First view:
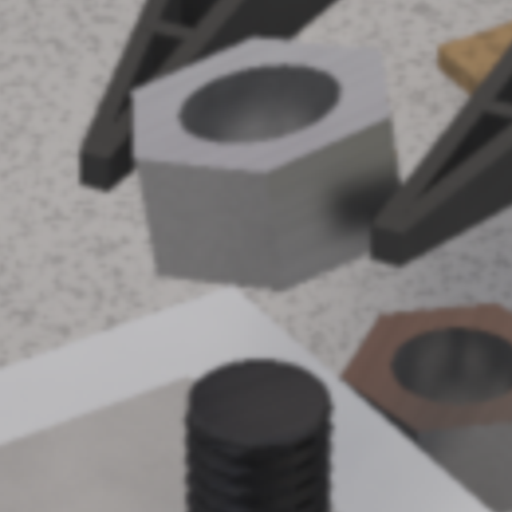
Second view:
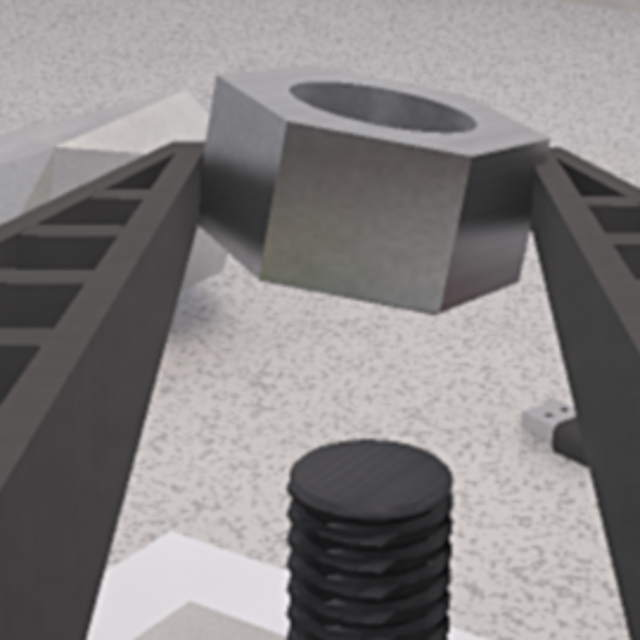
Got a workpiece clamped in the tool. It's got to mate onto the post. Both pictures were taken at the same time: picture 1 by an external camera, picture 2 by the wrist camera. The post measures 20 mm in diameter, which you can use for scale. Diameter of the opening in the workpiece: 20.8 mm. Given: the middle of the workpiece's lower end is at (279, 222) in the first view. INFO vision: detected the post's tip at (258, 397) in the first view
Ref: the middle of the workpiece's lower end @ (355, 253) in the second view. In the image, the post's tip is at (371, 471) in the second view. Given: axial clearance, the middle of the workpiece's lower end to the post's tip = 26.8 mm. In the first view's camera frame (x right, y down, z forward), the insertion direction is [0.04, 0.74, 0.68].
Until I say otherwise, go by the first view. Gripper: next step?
Swing the workpiece's top 9° right and 4° toward the camera, pivoting on its lower end. Move the workpiece 2 mm left. Then push it straight on.
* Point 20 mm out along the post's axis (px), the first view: (259, 268)
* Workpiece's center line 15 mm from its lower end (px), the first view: (261, 117)
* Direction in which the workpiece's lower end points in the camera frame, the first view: [0.19, 0.78, 0.60]
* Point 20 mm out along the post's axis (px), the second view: (373, 308)
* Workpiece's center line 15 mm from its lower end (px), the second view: (380, 123)
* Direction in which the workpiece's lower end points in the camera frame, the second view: [-0.18, 0.95, 0.24]
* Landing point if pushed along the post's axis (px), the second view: (352, 475)
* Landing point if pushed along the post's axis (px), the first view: (277, 396)
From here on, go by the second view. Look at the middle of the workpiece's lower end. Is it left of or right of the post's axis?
Left
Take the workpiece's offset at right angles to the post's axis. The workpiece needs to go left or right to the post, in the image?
Right
